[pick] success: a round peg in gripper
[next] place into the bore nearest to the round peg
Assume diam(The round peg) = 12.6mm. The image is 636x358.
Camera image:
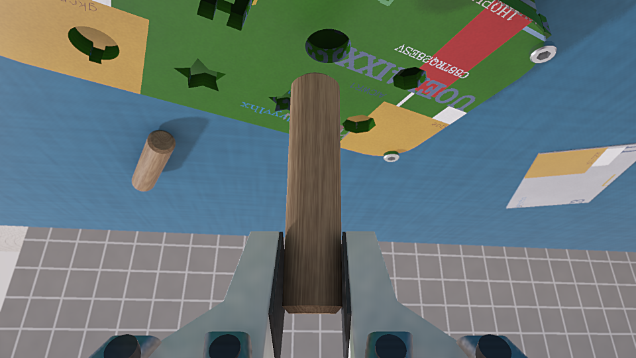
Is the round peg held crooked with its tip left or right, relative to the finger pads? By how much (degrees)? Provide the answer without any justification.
0 deg
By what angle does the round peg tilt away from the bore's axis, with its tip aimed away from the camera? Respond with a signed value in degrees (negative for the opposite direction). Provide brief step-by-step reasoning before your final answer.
Tip at (315, 84)
50 mm back along its center line: (312, 280)
If it were straight, that would be at (313, 278)
The difference has a component of 2.4 px away from the camera
At about 0.82 px/mm, that's 2.4 / 0.82 = 2.9 mm
Its tail end leans asin(2.9 / 50) = 3° that way, so its tip points towards the camera
So: -3
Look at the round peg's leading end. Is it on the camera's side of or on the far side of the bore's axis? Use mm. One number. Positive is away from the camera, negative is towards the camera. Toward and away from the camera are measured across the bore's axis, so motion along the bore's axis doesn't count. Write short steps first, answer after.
Tip at (315, 84), bore at (328, 46)
Gap along the axis ≈ 15.4 mm
Pushed straight in, it lands at (315, 39)
Its miss has a component of 7.5 px towards the camera
Scale that way ≈ 2.67 px/mm
Offset = 7.5 / 2.67 = 2.8 mm
So: -2.8
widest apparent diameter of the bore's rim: 46 px
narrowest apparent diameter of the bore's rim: 34 px
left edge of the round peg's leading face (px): (296, 84)
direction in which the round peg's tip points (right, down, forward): [0.00, -0.94, 0.35]
